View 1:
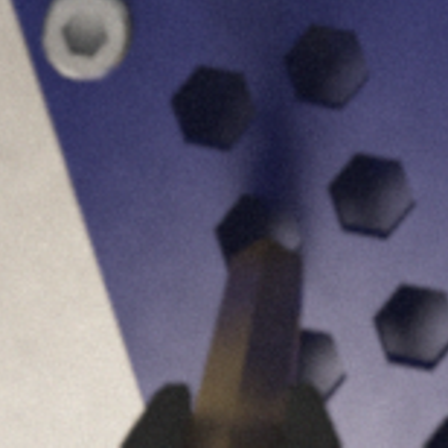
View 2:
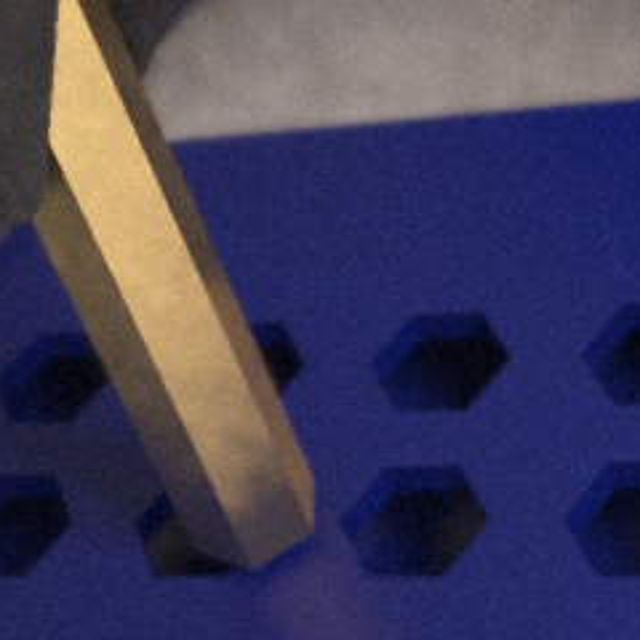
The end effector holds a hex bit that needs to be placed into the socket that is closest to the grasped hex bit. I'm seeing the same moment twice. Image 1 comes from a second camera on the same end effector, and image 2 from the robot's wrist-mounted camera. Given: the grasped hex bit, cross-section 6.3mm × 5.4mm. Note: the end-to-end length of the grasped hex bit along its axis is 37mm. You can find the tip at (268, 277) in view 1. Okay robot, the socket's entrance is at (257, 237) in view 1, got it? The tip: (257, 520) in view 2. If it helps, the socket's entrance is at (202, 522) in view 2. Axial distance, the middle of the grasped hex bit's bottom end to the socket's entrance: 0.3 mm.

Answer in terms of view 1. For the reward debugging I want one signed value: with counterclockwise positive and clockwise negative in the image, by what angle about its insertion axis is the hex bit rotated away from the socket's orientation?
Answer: -20°
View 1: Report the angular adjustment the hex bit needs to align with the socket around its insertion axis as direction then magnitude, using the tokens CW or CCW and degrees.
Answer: CCW 20
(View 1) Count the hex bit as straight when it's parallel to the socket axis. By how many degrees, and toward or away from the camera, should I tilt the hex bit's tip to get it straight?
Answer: 2 degrees, toward the camera.
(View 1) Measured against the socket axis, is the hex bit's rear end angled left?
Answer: No
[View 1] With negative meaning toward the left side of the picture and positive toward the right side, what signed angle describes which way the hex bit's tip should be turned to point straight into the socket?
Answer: +2°
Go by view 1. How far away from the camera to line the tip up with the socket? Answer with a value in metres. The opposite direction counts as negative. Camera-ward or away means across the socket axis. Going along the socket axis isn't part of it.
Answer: -0.0024
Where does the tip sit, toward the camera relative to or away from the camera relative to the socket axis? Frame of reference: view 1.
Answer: Away
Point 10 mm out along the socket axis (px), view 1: (238, 299)
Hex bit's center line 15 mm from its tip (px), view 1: (250, 374)
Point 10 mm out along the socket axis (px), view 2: (130, 386)
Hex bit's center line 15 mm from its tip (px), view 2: (151, 290)
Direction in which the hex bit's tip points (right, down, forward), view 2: [0.35, 0.73, 0.59]
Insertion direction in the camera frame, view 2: [0.35, 0.69, 0.63]
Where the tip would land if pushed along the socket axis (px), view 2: (259, 524)
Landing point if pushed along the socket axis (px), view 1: (268, 275)
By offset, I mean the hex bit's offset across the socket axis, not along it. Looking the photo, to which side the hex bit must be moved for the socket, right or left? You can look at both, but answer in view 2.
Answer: Left
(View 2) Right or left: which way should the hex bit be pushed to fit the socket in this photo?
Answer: It should be pushed to the left.
